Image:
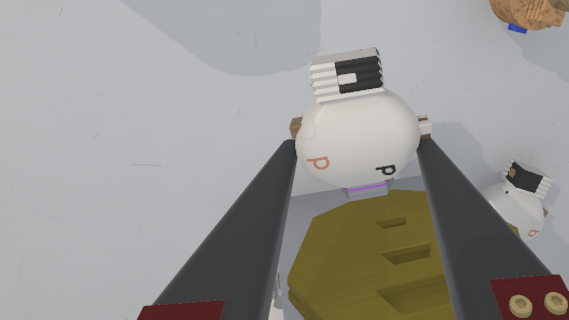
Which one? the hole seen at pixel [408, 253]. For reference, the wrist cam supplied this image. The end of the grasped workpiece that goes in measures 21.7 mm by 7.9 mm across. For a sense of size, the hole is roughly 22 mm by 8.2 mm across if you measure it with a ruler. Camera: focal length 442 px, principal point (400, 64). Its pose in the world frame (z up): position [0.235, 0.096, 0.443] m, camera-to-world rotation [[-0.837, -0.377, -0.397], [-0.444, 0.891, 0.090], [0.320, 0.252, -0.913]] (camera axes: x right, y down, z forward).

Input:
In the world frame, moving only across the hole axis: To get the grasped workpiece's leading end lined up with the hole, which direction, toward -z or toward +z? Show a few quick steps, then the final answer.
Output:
Move to the right ≈ 16.4 mm, along [-0.85, -0.44, 0.30]
Move away from the viewer ≈ -3.2 mm, along [-0.27, -0.14, -0.95]
z: 16.4 × 0.3 + -3.2 × -0.95 = 8.0 mm
=> +z
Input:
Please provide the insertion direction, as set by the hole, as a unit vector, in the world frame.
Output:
[-0.46, 0.89, 0.00]
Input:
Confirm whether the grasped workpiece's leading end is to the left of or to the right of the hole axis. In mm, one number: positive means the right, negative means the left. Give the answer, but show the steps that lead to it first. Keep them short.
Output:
Leading end at (368, 193), hole at (408, 253)
Gap along the axis ≈ 26.0 mm
Pushed straight in, it lands at (369, 248)
Its miss has a component of 39.7 px to the left
Scale that way ≈ 2.42 px/mm
Offset = 39.7 / 2.42 = 16.4 mm
=> -16.4
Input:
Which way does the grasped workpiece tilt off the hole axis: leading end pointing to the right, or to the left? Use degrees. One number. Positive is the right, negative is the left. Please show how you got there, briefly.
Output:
Leading end at (368, 193)
50 mm back along its center line: (347, 73)
If it were straight, that would be at (367, 73)
The difference has a component of 20.3 px to the left
At about 2.7 px/mm, that's 20.3 / 2.7 = 7.5 mm
Its tail end leans asin(7.5 / 50) = 9° that way, so its leading end points to the right
=> 9
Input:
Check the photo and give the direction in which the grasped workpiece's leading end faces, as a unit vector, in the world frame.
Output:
[-0.58, 0.82, 0.07]
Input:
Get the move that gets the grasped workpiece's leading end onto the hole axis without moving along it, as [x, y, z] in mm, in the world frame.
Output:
[-13.0, -6.7, 7.9]
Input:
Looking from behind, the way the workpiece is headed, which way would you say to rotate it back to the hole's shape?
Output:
Counterclockwise.
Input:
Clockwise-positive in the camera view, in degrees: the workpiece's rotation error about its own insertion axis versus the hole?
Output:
13°
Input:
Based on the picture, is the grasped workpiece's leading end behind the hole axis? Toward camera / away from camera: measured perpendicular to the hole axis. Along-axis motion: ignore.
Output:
yes
